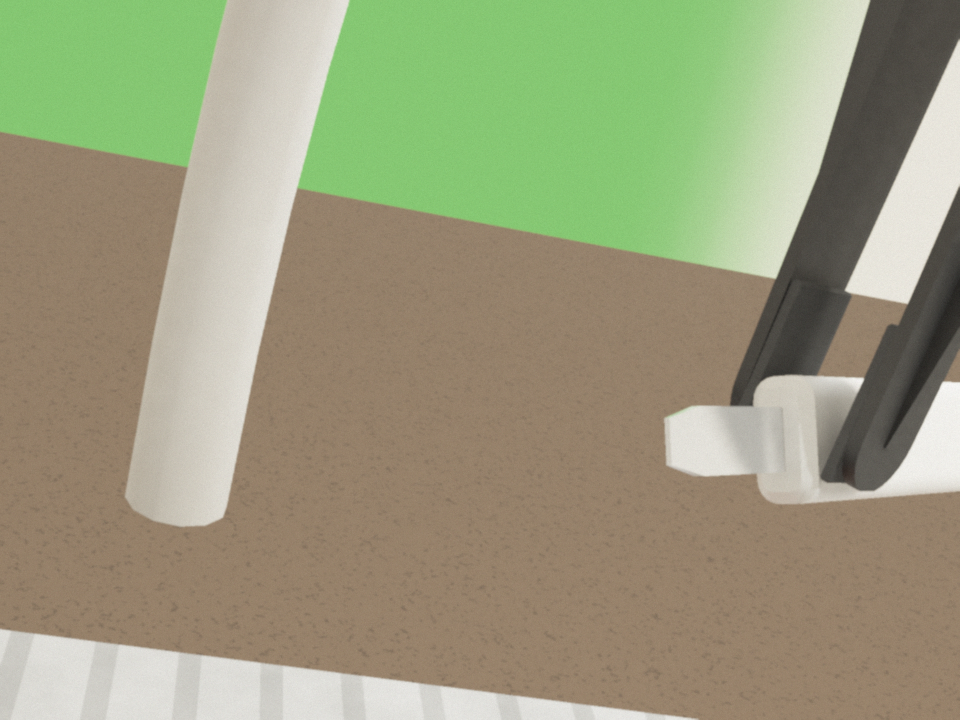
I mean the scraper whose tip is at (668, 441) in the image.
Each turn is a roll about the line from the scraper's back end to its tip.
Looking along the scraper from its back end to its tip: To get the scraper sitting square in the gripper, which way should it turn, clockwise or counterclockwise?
counterclockwise
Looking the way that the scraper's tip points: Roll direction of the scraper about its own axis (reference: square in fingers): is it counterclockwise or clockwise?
clockwise
